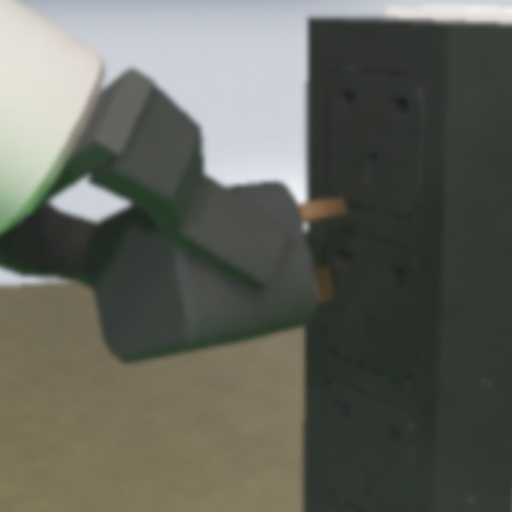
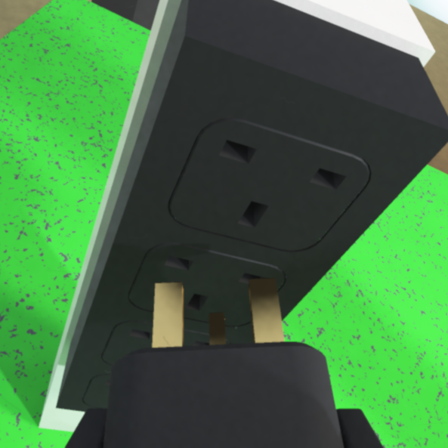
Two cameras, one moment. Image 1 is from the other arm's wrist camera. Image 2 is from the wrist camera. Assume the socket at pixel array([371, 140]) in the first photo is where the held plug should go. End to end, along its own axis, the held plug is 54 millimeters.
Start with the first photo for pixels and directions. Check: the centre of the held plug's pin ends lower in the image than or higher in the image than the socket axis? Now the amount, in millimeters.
lower, 27.2 mm

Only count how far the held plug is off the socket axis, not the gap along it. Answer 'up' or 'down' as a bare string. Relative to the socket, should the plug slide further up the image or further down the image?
up

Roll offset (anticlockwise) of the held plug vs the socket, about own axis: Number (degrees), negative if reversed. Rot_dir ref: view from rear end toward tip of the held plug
+21

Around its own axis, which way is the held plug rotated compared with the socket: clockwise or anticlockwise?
anticlockwise

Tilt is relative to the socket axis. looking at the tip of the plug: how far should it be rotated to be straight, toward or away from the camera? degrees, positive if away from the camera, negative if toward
-3°

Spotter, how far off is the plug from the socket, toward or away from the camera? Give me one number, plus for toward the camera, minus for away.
-7.5 mm

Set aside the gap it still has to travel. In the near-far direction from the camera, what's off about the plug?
It's too far from the camera.
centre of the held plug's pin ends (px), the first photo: (321, 254)
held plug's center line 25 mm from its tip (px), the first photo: (238, 266)
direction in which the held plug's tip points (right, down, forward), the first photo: [0.80, -0.08, 0.59]
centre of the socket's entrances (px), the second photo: (266, 194)
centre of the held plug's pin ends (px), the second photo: (216, 304)
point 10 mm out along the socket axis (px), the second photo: (268, 226)
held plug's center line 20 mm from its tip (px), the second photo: (219, 381)
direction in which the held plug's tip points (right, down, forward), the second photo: [-0.05, -0.76, 0.65]
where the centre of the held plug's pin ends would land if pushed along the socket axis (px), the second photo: (216, 260)
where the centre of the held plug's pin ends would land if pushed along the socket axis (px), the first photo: (365, 248)

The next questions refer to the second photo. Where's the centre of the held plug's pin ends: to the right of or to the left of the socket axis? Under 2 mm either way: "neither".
left

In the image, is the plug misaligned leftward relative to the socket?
Yes
